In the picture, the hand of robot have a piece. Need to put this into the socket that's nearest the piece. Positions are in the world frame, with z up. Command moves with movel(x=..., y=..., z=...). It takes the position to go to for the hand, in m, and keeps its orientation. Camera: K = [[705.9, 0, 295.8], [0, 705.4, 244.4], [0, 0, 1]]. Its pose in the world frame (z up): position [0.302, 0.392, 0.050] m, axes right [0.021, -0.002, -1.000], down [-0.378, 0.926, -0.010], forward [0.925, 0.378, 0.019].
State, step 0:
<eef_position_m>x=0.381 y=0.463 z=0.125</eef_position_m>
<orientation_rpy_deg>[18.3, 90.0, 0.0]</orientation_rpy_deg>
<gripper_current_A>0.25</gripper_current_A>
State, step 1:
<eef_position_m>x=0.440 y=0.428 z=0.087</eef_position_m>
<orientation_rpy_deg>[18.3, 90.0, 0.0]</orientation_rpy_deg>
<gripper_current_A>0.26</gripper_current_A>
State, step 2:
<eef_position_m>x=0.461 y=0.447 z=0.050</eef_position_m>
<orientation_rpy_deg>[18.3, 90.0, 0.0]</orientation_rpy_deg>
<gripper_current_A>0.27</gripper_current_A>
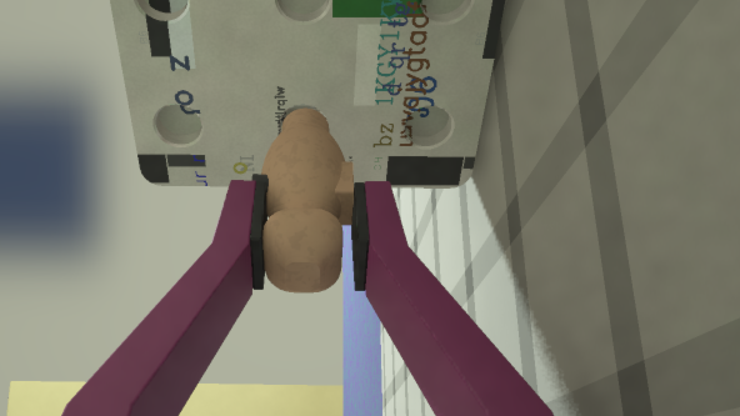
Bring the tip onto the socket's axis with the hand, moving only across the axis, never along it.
movel(x=0.463, y=0.453, z=0.051)
